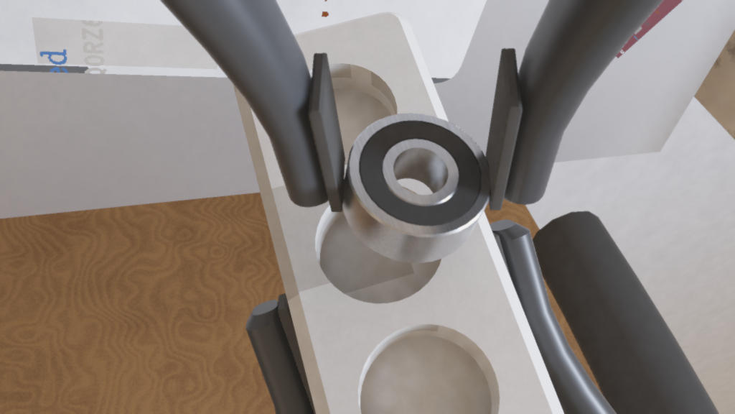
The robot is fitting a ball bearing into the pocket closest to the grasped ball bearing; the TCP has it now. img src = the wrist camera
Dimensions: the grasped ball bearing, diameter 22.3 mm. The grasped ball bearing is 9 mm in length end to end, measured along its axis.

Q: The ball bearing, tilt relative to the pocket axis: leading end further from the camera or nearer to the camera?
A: Nearer

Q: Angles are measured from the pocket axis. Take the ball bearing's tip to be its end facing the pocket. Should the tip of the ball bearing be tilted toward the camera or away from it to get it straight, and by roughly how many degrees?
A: Away from the camera, 7°

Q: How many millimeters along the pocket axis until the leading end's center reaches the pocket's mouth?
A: 11.5 mm

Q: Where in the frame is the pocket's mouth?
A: (379, 240)

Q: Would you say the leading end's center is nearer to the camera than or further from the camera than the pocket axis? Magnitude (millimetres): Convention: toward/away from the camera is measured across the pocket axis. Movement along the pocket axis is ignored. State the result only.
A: Further, 2.9 mm

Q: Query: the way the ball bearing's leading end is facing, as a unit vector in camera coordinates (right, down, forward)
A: [-0.14, 0.50, 0.85]

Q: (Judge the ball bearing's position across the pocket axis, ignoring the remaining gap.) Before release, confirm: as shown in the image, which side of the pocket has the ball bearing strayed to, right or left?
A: Right

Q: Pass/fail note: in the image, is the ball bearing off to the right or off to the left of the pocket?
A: Off to the right

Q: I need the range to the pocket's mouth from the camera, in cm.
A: 11.8 cm

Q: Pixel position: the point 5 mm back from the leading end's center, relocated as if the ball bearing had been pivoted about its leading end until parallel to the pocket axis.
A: (411, 187)

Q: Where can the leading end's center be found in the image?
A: (409, 200)

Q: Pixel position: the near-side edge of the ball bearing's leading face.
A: (410, 262)

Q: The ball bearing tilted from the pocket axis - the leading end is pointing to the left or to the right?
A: Left

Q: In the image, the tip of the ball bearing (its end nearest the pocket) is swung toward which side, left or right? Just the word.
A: left

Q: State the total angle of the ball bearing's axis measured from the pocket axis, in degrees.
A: 11 deg
